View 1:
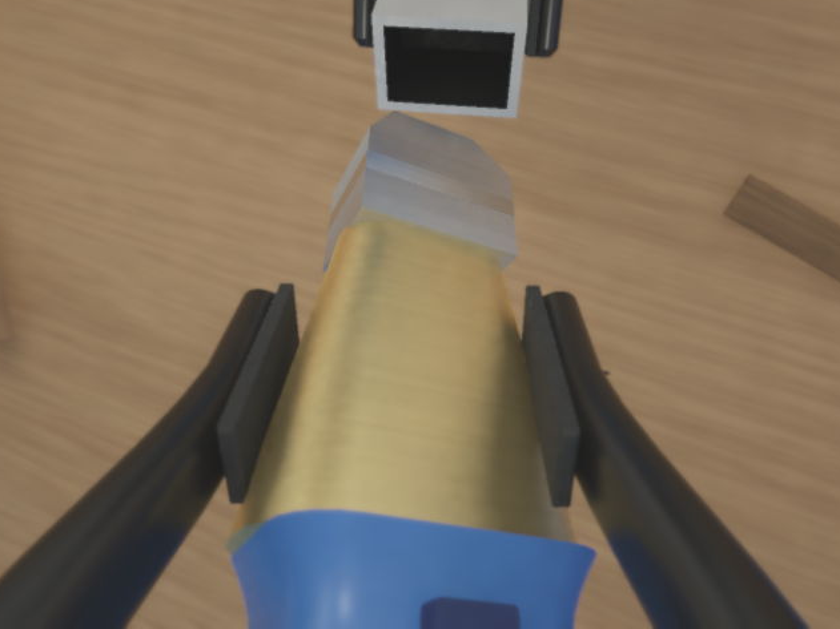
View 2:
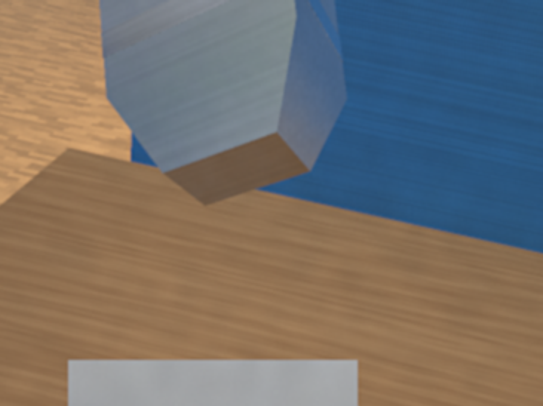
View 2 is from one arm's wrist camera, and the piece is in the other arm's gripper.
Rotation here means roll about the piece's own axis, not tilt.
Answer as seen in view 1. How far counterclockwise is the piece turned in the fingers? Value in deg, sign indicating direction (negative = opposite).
-26.0
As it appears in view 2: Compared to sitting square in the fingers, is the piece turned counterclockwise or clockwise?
counterclockwise
